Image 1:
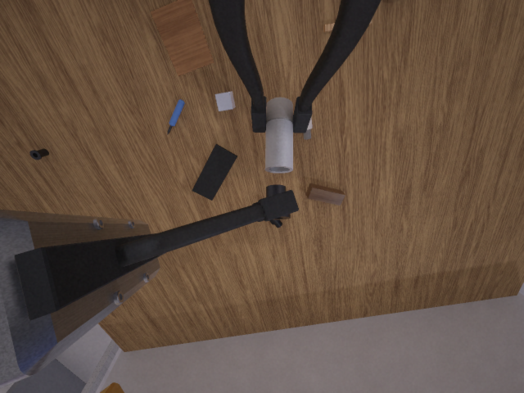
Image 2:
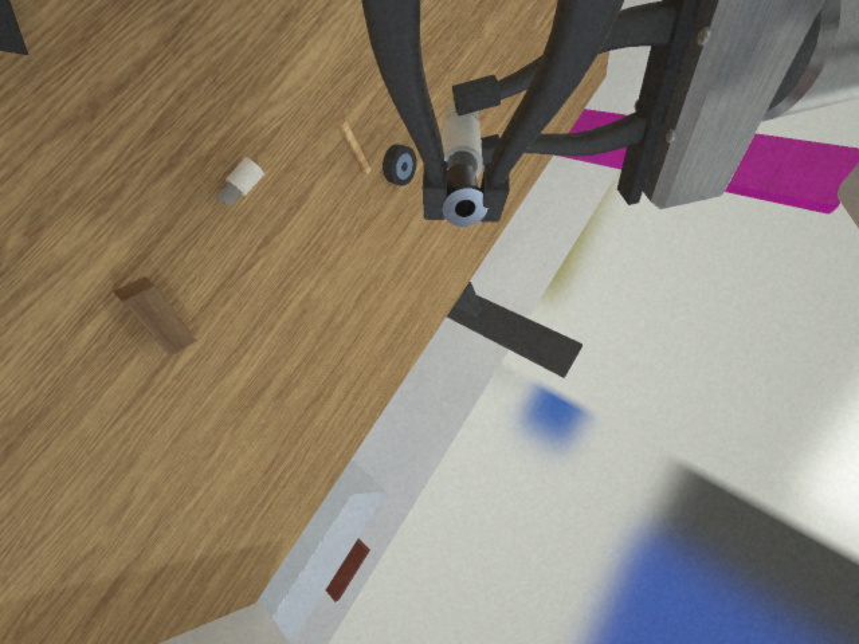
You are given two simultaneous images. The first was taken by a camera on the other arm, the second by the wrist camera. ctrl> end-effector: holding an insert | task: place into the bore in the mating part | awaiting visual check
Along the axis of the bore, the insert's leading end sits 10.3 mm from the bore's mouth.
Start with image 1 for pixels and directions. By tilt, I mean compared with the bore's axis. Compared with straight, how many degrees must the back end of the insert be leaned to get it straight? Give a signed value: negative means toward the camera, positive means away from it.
+5°
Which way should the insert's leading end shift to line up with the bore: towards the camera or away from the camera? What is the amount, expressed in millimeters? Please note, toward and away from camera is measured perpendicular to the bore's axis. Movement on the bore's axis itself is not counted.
0 mm
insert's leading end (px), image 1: (275, 187)
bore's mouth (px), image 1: (278, 169)
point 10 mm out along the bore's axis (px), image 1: (278, 186)
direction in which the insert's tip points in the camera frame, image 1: [-0.01, -0.97, 0.23]
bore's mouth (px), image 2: (461, 166)
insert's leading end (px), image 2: (460, 177)
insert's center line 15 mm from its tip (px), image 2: (464, 203)
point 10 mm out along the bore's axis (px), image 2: (461, 181)
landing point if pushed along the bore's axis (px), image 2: (460, 162)
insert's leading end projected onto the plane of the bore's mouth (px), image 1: (276, 170)
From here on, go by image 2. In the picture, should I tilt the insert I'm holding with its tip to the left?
No
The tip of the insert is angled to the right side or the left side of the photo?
It is angled to the left side.
